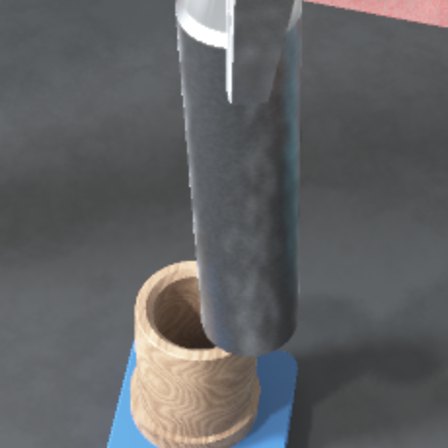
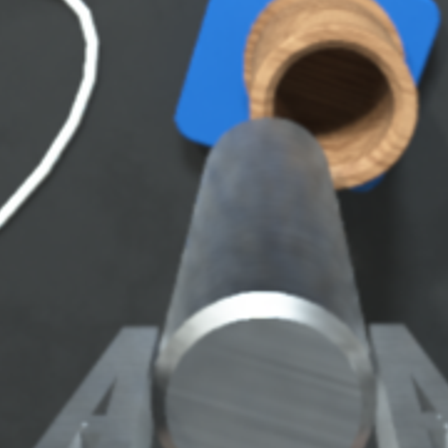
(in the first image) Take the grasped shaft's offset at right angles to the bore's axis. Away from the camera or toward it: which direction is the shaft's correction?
Away from the camera.
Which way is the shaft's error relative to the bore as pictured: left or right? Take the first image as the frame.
Right
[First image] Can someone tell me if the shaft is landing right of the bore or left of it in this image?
It's landing right of it.
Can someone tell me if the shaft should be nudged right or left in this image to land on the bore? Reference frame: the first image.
It should be nudged left.
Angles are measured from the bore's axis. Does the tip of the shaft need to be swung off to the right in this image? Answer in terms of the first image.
No.
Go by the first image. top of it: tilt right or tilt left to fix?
right
